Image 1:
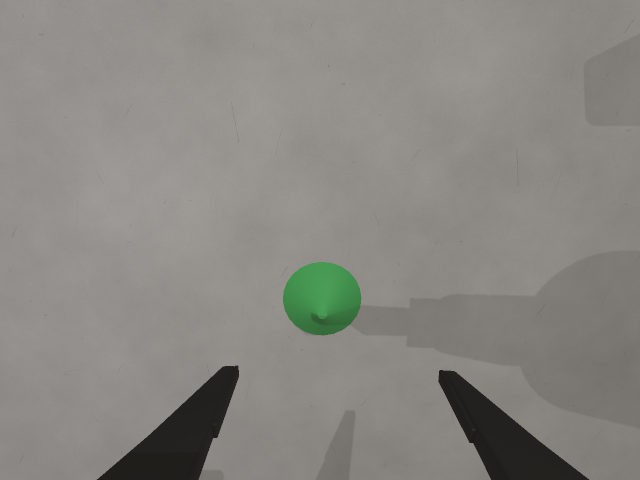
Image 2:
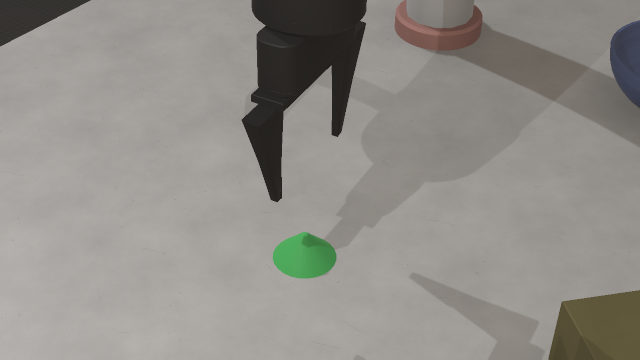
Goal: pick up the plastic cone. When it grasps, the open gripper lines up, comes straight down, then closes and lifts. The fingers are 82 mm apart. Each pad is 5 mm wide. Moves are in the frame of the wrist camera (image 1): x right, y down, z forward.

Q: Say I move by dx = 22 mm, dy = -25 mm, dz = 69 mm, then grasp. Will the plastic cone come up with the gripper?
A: No.

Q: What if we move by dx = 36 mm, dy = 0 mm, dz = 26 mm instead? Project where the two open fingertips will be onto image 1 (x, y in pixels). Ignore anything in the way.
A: (324, 352) and (496, 356)

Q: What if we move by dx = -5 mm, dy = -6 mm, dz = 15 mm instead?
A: (234, 347) and (417, 351)
